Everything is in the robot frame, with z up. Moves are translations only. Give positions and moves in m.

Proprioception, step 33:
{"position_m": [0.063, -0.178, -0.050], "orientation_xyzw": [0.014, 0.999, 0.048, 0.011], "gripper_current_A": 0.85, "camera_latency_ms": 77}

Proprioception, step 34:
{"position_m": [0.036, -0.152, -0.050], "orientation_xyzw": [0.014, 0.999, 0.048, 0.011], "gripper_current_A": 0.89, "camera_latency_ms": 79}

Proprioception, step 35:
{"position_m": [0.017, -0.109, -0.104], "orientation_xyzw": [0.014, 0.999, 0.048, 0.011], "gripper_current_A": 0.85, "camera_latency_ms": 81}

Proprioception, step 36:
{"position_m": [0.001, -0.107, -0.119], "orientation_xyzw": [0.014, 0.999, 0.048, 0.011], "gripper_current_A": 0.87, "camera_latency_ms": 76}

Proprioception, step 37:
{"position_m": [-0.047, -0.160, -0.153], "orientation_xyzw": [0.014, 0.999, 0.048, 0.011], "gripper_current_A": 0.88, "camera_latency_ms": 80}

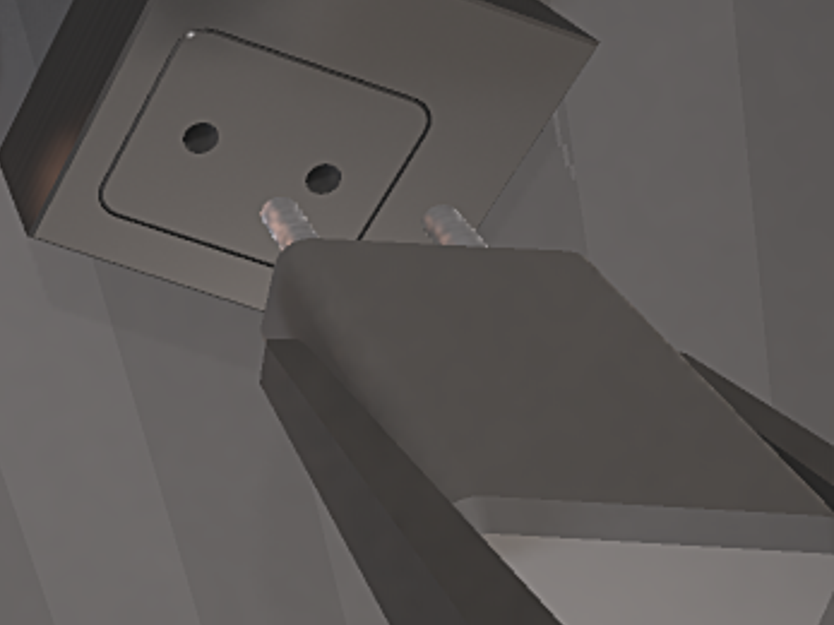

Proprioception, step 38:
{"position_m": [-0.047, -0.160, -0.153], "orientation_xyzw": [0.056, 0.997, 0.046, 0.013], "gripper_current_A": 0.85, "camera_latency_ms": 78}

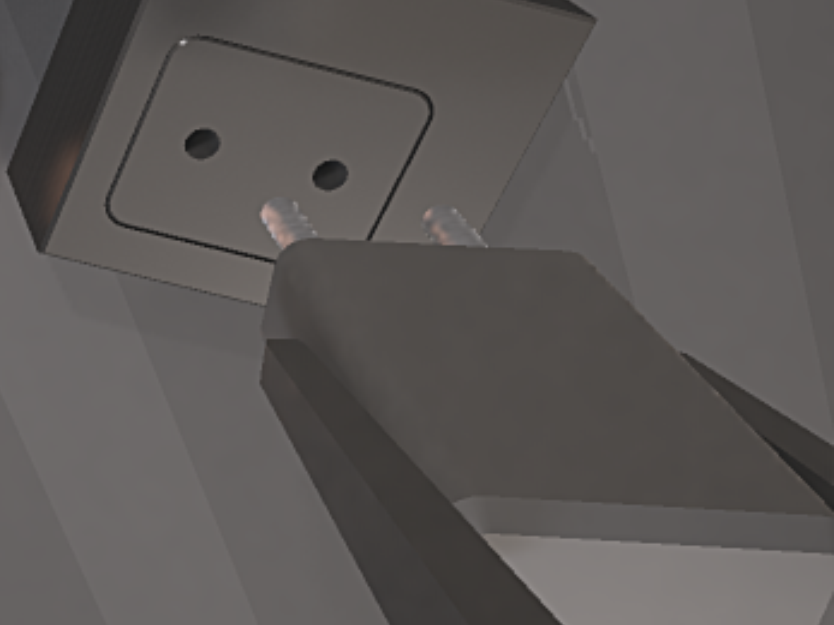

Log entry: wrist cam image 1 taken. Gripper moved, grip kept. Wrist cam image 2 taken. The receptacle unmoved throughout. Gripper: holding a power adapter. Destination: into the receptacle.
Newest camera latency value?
78 ms

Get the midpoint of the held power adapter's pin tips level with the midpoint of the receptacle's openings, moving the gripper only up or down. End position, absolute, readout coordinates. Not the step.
[-0.047, -0.160, -0.178]
